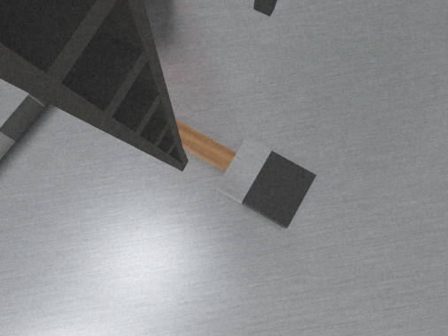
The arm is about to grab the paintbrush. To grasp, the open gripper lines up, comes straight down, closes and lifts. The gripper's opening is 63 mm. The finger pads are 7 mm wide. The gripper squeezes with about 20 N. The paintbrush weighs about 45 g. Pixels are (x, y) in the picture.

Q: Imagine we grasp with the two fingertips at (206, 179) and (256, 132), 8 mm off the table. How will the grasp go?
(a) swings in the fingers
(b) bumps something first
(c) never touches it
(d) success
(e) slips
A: d
